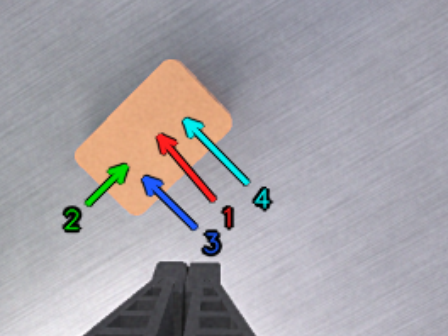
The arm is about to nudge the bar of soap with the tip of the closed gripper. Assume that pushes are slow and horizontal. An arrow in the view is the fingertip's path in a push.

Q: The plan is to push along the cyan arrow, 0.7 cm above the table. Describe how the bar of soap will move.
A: It slides, and turns counterclockwise by about 30° (seen from above).
